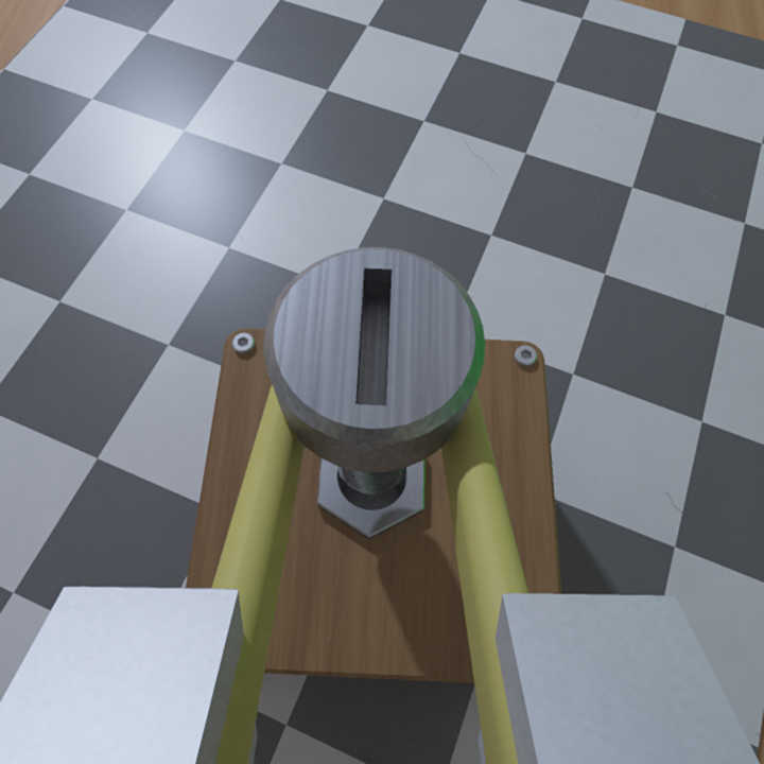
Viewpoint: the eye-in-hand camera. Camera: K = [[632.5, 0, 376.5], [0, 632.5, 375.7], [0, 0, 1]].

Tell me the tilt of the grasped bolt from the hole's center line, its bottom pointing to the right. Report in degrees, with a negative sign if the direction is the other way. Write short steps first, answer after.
Bottom at (372, 460)
50 mm back along its center line: (374, 364)
If it were straight, that would be at (375, 363)
The difference has a component of 1.3 px to the left
At about 6.71 px/mm, that's 1.3 / 6.71 = 0.2 mm
Its top leans asin(0.2 / 50) = 0° that way
=> 0
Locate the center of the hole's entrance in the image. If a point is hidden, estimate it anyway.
(372, 475)
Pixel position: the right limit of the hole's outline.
(407, 476)
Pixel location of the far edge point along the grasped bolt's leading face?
(373, 429)
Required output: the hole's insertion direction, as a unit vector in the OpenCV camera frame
[-0.02, 0.41, 0.91]
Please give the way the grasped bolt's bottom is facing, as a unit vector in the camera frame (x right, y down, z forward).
[-0.01, 0.41, 0.91]
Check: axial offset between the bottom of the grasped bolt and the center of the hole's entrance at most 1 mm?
No
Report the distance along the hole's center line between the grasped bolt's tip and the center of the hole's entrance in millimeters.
12.1 mm
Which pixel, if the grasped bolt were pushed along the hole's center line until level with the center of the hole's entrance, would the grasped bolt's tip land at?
(372, 475)
